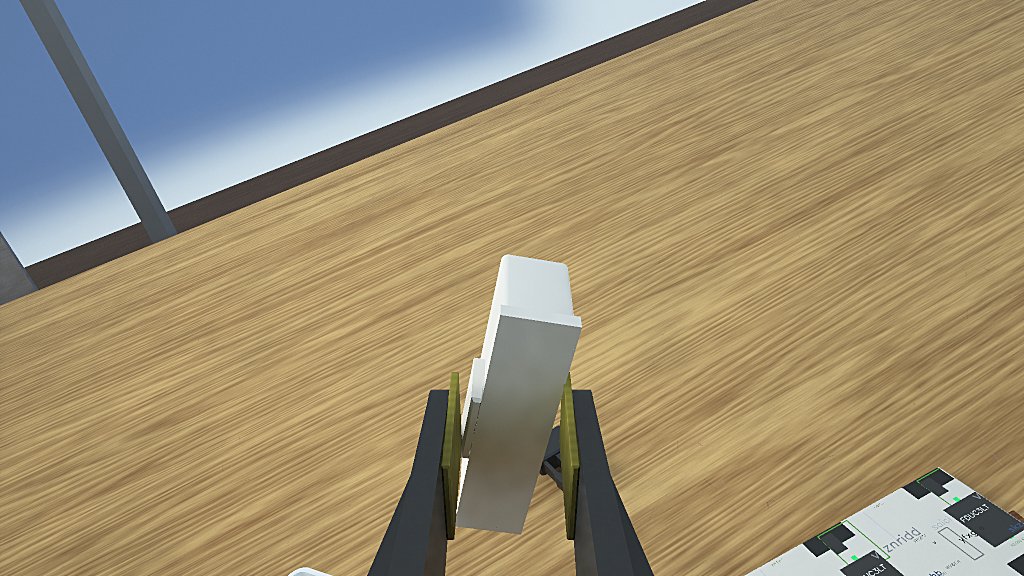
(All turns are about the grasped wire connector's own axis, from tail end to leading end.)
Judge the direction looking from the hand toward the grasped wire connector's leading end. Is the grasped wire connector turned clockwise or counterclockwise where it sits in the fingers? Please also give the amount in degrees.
Clockwise, 11°

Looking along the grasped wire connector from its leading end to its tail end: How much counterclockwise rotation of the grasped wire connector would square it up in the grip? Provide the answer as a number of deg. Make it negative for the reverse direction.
-11
